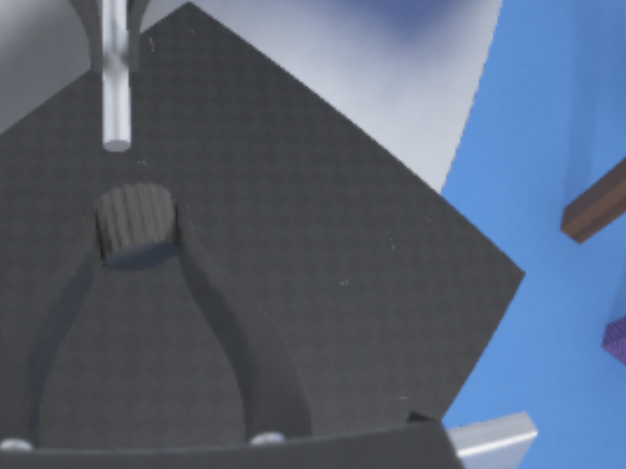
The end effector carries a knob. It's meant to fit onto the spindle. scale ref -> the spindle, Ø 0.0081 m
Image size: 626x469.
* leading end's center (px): (131, 201)
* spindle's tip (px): (117, 145)
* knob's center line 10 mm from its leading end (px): (137, 233)
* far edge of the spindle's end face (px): (117, 151)
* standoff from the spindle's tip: 0.0180 m
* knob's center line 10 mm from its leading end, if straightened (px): (132, 235)
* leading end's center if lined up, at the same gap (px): (118, 201)
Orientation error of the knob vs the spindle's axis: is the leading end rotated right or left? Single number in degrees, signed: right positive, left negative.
-8.2
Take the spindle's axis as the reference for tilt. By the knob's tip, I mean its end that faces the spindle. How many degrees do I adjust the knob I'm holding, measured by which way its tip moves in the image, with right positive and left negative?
8.2°
